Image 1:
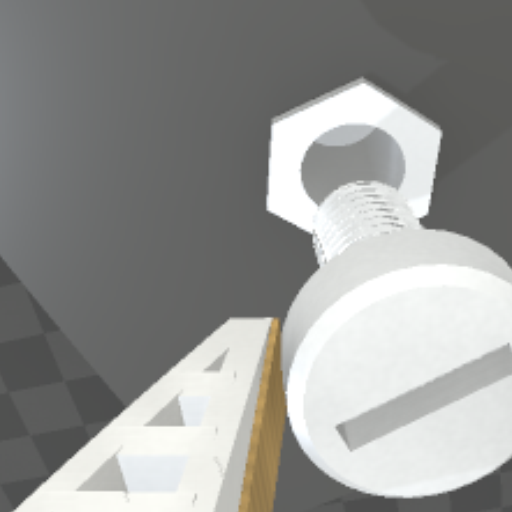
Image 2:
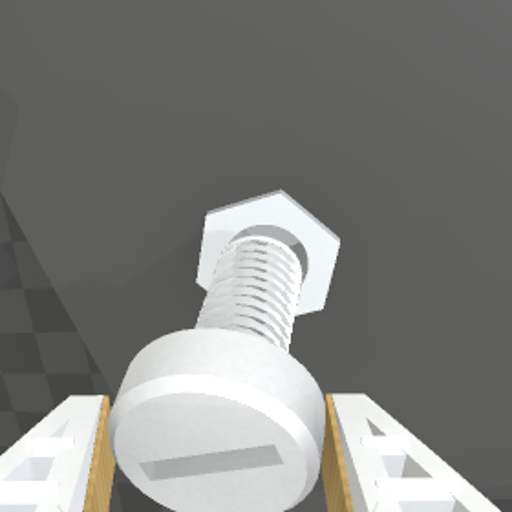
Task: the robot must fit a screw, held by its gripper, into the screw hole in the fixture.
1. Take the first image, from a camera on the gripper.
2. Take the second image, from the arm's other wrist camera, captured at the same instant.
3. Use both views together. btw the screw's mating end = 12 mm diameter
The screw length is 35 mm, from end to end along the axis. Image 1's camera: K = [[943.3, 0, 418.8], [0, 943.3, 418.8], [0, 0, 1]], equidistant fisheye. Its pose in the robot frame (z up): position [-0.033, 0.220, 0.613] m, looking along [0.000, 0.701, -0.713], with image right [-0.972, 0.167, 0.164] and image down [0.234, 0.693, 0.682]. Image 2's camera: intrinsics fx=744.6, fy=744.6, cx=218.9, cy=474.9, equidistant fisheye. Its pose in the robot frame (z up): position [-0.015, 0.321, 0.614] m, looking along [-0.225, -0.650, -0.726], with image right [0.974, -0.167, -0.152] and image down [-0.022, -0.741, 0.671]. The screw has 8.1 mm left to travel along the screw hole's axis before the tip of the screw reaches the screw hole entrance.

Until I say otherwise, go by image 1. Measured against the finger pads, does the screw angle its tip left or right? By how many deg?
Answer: left, 11°
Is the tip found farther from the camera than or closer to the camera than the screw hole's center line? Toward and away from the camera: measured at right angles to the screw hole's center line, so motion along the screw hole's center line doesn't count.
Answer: farther
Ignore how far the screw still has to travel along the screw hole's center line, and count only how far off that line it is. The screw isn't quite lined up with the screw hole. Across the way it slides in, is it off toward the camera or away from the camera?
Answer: away
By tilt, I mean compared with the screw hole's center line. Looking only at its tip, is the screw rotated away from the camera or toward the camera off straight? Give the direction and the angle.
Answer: Away from the camera, 8°
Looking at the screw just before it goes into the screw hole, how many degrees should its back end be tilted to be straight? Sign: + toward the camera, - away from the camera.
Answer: -8°
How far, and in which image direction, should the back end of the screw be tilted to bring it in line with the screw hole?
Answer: 4° to the left
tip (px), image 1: (362, 227)
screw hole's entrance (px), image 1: (353, 170)
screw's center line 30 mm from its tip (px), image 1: (415, 365)
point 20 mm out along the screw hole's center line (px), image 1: (374, 264)
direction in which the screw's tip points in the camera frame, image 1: [-0.20, -0.57, 0.80]
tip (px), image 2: (260, 269)
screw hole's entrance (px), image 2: (266, 262)
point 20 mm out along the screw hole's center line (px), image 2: (250, 332)
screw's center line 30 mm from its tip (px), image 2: (218, 428)
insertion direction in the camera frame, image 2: [0.15, -0.67, 0.73]
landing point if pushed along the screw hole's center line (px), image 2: (266, 245)
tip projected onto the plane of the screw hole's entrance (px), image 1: (354, 192)
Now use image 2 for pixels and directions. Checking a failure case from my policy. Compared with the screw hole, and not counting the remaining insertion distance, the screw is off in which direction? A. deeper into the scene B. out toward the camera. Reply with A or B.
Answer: B
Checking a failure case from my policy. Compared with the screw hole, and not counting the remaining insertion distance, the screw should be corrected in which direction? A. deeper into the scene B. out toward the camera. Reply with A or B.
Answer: A
